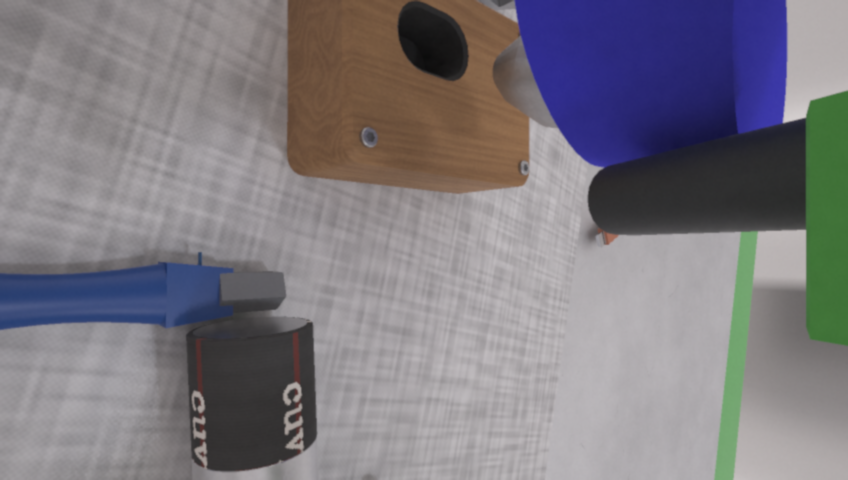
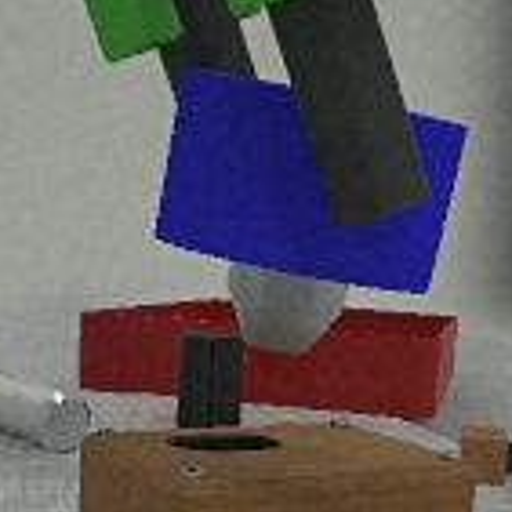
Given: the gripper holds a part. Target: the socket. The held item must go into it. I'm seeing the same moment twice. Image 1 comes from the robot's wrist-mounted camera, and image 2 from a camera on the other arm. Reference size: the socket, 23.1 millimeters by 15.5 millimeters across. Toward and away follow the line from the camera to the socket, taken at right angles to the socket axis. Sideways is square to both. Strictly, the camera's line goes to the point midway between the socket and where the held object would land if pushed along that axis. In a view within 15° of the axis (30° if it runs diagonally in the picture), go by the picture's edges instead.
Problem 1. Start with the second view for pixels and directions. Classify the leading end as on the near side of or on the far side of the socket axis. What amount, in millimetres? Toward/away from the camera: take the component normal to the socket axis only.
near side, 11.7 mm

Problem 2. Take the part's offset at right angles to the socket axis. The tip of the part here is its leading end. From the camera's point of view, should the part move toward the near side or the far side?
Toward the far side.

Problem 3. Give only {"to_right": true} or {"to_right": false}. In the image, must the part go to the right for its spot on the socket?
{"to_right": false}

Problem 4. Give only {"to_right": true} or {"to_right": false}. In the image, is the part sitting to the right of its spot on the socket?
{"to_right": true}

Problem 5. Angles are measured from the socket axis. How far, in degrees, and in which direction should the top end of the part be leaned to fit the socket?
8° to the left

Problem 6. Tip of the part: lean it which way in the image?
Right

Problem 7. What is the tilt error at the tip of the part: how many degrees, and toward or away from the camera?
13° away from the camera

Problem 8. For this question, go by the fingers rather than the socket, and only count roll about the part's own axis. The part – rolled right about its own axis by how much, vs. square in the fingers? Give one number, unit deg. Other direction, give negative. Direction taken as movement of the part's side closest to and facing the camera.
-30

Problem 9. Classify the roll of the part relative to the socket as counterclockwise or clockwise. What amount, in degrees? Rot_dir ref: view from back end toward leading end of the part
clockwise, 30°

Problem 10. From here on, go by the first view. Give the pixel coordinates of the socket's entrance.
(435, 42)

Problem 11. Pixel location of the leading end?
(508, 78)

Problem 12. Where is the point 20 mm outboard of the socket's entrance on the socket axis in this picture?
(497, 12)

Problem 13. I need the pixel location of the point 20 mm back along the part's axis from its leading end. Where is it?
(589, 77)

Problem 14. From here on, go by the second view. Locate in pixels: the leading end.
(275, 344)

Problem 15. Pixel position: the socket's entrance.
(225, 442)

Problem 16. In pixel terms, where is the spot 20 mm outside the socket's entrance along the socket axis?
(230, 345)

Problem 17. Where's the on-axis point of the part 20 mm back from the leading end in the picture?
(296, 244)

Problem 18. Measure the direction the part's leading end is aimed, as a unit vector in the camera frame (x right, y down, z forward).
[-0.19, 0.90, 0.39]

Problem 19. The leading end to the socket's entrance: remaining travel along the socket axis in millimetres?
21.7 mm

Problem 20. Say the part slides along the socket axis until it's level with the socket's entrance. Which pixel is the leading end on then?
(268, 455)

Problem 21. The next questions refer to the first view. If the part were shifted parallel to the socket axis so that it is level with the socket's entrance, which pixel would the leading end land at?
(440, 100)

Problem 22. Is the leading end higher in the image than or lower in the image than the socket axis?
lower
